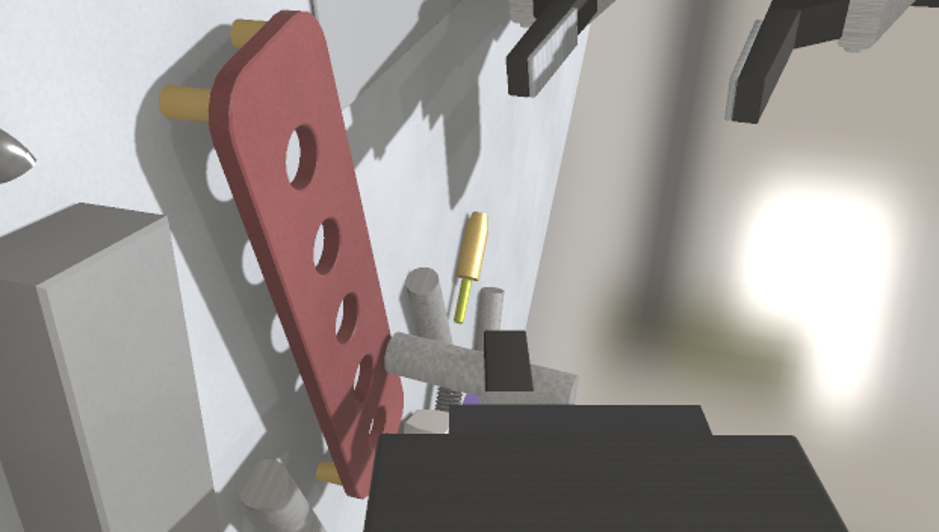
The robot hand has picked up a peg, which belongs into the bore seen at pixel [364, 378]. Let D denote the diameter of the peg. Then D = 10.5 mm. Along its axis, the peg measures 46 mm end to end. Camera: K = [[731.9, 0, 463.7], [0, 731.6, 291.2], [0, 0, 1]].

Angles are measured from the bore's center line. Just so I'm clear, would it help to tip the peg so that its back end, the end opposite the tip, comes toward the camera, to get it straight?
No

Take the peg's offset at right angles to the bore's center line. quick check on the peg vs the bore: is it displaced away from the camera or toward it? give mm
away from the camera, 11.7 mm

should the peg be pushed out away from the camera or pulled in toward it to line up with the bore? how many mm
pulled in toward the camera, 11.7 mm

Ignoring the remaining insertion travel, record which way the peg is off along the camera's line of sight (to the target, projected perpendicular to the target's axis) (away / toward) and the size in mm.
Away, 11.7 mm

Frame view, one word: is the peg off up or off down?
up

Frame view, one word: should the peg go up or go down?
down

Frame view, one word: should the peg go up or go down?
down

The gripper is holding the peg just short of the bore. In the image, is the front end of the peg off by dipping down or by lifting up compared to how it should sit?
up

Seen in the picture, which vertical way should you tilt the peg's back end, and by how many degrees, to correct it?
Up, 3°

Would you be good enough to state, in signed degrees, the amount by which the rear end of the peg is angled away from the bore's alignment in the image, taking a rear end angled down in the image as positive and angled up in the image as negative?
+3°
